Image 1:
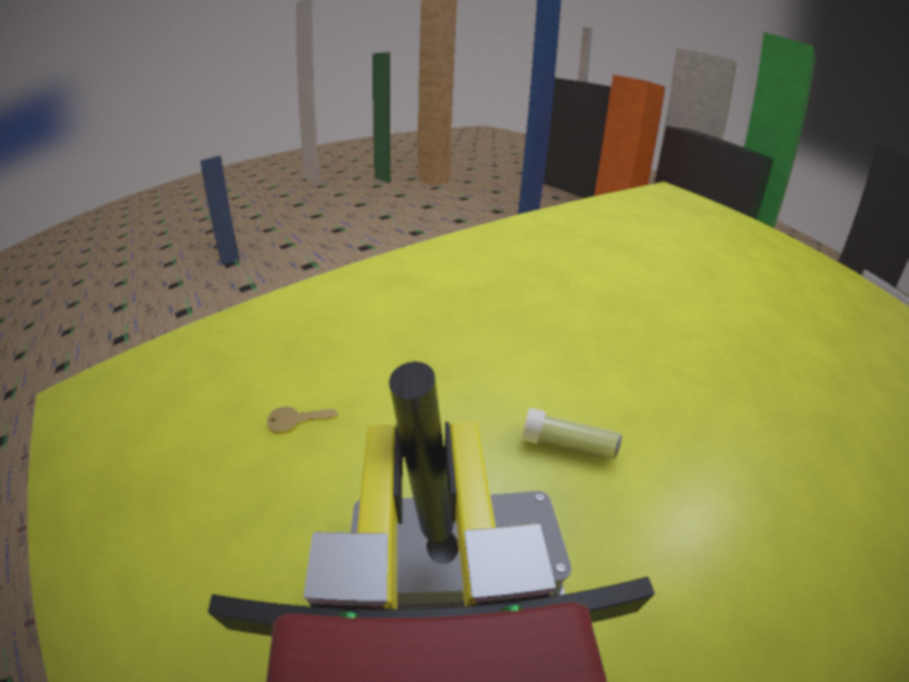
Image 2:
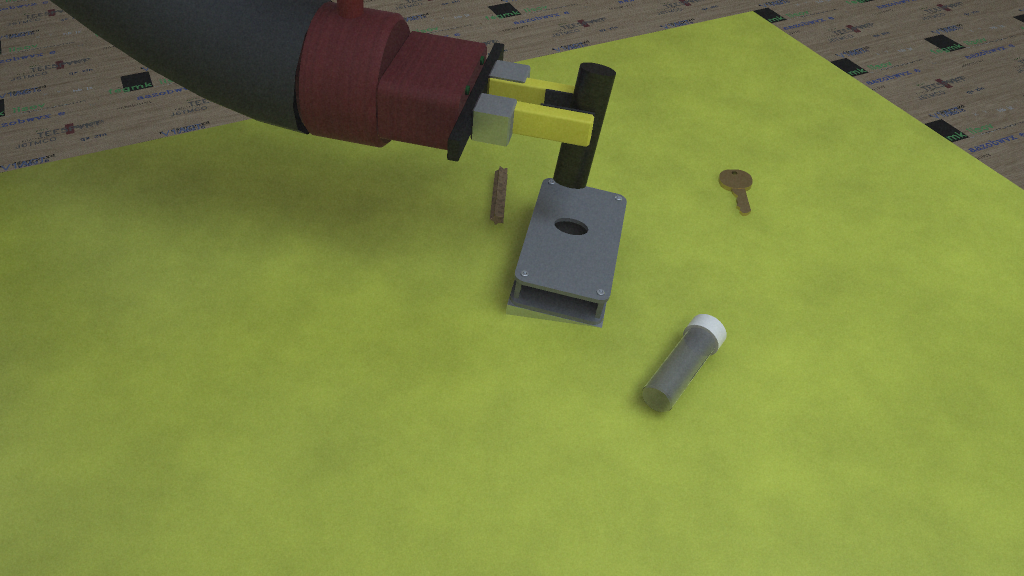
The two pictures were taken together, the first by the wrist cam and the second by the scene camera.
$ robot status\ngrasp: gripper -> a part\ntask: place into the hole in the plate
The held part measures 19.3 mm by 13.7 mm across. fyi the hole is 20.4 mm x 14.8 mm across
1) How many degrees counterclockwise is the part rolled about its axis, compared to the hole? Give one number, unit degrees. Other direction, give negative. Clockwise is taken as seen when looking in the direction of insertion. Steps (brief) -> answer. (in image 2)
Across its tip, its midline runs from (553, 177) to (585, 185)
Matched to the hole, that would run from (553, 177) to (585, 185)
So it's rolled about 0°
=> 0
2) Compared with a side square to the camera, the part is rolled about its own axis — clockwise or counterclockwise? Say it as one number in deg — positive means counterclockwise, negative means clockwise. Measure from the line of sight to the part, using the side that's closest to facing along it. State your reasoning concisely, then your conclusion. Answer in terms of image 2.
Across its tip, its midline runs from (553, 177) to (585, 185)
Square to the camera, that would run from (553, 177) to (585, 185)
So it's rolled about 0°
=> 0
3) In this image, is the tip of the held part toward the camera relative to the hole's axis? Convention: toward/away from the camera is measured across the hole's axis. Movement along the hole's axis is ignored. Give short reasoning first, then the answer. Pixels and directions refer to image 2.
Image 2: tip at (569, 181), hole at (571, 226)
Image 1: tip at (436, 522), hole at (442, 545)
Let g be the gap along the axis, d the offset away from image 2's camera, and s the offset to the right in image 2
s ≈ -6.9 mm
In image 2 it looks 24.3 mm out along the axis: 0.78 g + 0.62 d + 0.01 s = 24.3
In image 1 it looks -2.4 mm across the axis (right is positive): -1.0 d - 0.08 s = -2.4
Solving: g = 28.9 mm, d = 3.0 mm
=> no
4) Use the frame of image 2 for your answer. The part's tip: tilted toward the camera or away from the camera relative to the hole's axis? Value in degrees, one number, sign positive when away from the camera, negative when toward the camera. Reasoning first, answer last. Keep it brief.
Tip at (569, 181)
50 mm back along its center line: (589, 101)
If it were straight, that would be at (587, 105)
The difference has a component of 5.1 px away from the camera
At about 0.99 px/mm, that's 5.1 / 0.99 = 5.2 mm
Its rear end leans asin(5.2 / 50) = 6° that way, so its tip points toward the camera
=> -6
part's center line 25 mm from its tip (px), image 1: (429, 480)
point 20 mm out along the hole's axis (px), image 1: (442, 520)
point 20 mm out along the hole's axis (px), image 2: (577, 199)
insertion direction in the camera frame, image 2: [-0.14, 0.71, 0.69]
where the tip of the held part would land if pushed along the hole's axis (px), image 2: (560, 220)
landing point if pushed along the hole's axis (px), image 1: (437, 558)
